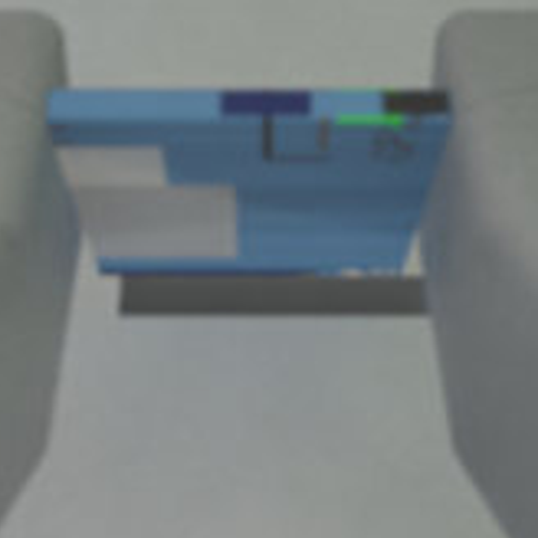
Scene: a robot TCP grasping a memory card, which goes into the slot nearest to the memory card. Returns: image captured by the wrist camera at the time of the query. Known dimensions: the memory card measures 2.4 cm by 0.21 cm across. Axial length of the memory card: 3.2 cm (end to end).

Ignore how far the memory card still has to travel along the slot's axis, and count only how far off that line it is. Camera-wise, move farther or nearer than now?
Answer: Nearer
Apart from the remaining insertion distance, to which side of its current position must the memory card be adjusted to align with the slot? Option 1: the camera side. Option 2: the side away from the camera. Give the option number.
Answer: 1
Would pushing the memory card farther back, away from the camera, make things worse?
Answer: Yes
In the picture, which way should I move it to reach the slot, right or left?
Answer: right
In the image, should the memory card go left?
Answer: No
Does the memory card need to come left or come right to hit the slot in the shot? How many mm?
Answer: Right, 2 mm
